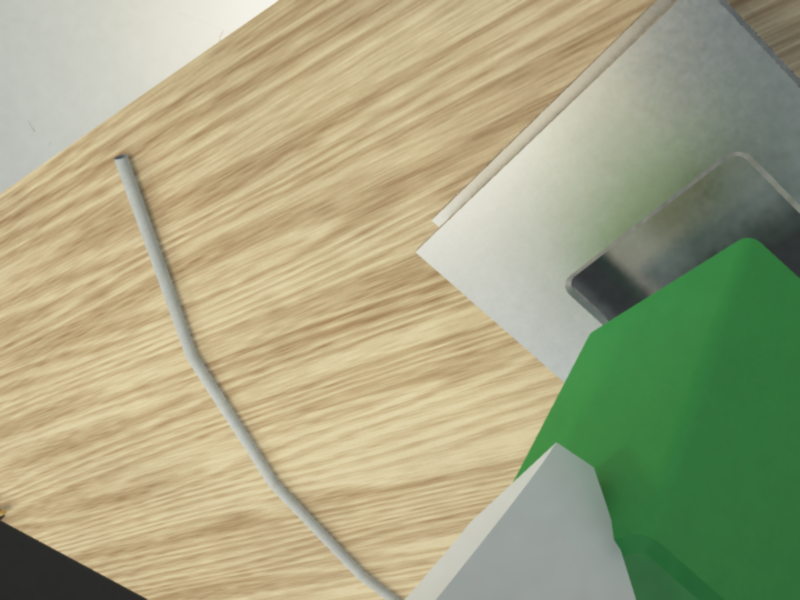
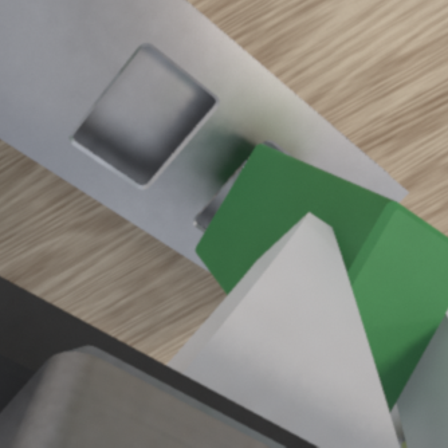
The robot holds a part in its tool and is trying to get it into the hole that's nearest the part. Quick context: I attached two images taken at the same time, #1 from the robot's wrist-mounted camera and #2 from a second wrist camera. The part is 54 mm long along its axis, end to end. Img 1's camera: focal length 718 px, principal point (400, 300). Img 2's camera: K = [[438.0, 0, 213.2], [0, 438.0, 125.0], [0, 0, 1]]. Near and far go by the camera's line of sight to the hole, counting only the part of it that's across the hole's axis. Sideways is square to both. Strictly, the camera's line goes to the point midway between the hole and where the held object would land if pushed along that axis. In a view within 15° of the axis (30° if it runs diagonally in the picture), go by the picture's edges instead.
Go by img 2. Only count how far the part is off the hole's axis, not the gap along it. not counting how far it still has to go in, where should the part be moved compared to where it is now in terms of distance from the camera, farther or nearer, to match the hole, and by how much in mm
farther, 5.3 mm
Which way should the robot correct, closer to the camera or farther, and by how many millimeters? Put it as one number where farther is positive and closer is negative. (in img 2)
+5.3 mm
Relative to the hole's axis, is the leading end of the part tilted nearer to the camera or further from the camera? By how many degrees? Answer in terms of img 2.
further, 4°
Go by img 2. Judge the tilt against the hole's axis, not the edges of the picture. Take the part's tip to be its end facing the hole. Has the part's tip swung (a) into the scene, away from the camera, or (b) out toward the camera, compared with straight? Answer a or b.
a
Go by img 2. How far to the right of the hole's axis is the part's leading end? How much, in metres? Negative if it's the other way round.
-0.0015
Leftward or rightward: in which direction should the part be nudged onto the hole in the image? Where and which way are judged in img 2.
Rightward
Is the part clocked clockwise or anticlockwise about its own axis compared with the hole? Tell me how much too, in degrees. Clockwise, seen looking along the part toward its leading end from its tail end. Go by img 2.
anticlockwise, 4°
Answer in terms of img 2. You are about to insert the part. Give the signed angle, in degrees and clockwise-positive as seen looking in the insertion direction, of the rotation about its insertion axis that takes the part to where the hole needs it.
+4°
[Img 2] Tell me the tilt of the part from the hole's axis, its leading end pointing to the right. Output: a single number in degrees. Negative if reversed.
-17
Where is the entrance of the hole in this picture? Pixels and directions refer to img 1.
(698, 275)
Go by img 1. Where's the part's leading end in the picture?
(720, 341)
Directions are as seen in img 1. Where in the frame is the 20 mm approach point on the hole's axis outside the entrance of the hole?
(708, 341)
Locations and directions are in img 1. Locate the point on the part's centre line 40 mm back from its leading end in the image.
(651, 543)
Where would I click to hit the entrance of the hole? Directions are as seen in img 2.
(260, 205)
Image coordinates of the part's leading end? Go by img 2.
(259, 214)
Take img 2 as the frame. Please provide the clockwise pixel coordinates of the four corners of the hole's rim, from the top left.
(268, 140), (327, 188), (254, 263), (193, 222)
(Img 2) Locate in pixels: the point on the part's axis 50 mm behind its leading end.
(376, 304)
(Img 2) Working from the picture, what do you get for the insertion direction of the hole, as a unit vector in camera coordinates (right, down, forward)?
[-0.10, -0.34, 0.94]
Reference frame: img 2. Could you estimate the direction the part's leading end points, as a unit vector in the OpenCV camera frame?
[-0.35, -0.16, 0.92]
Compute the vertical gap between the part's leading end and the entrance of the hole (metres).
0.0130 m
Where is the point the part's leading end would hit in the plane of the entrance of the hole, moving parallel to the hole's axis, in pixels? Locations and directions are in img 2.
(251, 193)
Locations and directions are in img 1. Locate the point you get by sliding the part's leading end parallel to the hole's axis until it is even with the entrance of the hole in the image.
(712, 299)
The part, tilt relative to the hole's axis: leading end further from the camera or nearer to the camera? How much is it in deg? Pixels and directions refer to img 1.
nearer, 4°
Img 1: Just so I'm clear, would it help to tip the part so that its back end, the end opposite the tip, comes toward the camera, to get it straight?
Yes
